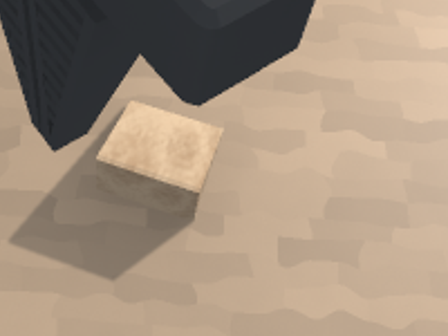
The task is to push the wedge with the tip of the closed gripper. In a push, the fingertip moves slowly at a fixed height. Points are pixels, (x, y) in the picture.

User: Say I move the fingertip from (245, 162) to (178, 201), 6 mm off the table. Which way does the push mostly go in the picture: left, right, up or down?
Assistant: left

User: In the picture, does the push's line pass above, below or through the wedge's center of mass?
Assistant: Below it

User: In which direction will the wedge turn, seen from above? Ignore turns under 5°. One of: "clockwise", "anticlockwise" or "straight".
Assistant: clockwise
